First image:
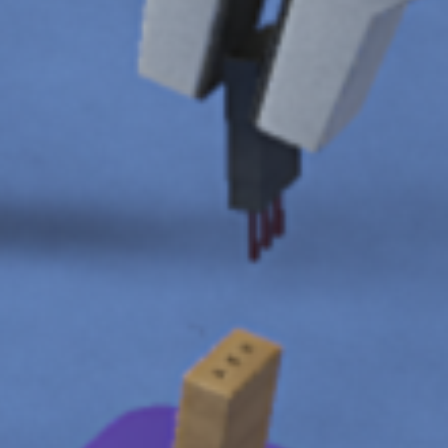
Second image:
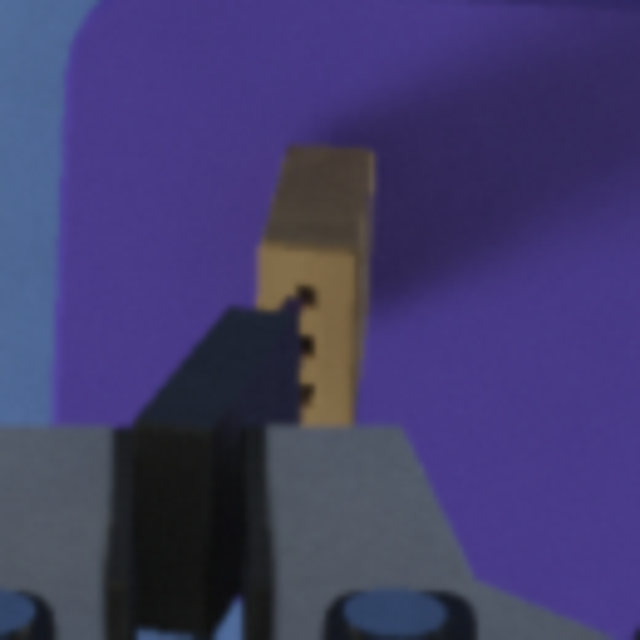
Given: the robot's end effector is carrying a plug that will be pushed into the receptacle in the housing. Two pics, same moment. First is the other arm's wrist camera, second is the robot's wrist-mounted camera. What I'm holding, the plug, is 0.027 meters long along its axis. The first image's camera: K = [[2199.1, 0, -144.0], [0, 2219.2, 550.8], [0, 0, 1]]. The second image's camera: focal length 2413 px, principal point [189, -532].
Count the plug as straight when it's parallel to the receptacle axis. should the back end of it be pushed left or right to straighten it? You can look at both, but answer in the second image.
right
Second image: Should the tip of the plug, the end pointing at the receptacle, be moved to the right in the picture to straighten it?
No
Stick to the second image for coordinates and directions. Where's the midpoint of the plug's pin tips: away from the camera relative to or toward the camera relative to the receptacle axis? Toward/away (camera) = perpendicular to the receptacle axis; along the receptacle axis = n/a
Toward
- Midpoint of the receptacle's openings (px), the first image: [234, 360]
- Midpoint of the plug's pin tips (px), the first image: [266, 247]
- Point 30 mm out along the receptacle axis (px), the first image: [266, 153]
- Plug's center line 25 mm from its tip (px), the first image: [262, 59]
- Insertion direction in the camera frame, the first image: [-0.02, 0.76, 0.64]
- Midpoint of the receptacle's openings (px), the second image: [305, 346]
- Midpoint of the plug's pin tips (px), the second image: [294, 358]
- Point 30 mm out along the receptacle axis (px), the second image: [272, 528]
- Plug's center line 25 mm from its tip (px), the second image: [183, 514]
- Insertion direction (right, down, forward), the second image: [0.11, 0.00, 0.99]
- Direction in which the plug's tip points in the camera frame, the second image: [0.29, 0.01, 0.96]
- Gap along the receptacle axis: 14.6 mm
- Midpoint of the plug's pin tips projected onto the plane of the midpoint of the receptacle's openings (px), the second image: [309, 283]
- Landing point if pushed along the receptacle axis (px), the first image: [251, 344]
